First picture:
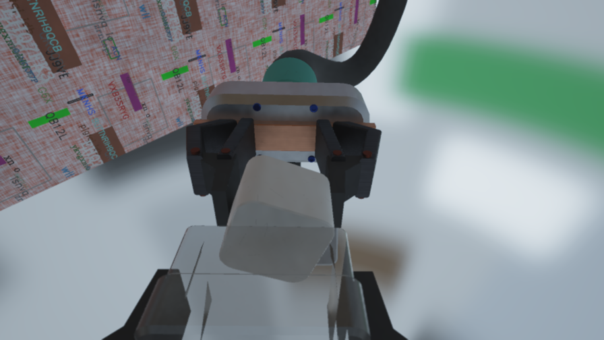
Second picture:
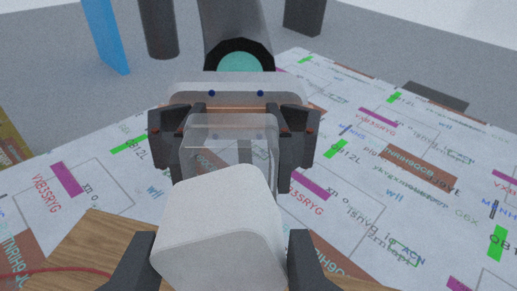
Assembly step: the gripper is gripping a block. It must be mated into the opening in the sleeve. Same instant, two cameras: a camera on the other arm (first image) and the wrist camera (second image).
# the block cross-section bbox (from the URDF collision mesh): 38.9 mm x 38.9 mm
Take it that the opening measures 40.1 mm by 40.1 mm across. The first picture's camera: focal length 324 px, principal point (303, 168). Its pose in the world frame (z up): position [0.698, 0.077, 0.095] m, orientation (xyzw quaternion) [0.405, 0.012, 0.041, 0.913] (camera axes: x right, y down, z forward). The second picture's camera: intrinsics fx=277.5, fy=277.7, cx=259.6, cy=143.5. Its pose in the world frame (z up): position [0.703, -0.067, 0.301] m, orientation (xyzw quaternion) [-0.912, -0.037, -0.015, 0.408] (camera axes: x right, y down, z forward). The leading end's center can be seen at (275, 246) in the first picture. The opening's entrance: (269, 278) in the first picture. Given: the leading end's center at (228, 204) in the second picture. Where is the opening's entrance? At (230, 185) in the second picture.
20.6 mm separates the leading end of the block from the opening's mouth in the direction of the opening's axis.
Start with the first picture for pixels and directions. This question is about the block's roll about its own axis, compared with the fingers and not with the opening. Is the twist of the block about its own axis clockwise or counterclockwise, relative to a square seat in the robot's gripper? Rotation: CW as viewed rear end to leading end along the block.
Counterclockwise

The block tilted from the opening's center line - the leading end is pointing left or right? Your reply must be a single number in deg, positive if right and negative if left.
0

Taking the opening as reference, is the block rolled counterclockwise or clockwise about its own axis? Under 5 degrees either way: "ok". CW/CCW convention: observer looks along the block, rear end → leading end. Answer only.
Counterclockwise

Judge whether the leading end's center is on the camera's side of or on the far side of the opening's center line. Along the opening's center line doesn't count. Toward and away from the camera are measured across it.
Far side

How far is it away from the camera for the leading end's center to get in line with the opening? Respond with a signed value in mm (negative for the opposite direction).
-7.5

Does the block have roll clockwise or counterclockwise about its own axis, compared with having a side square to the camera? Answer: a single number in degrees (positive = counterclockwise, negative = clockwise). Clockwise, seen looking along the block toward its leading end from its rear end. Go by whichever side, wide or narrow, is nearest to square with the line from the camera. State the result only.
15
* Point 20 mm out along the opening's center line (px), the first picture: (273, 233)
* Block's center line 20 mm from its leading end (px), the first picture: (278, 212)
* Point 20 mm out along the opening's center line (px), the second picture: (228, 216)
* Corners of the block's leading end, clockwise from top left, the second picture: (166, 185), (255, 159), (283, 221), (206, 241)
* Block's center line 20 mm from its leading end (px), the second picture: (225, 245)
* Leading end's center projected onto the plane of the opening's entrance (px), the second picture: (230, 173)
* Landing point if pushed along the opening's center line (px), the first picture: (270, 292)
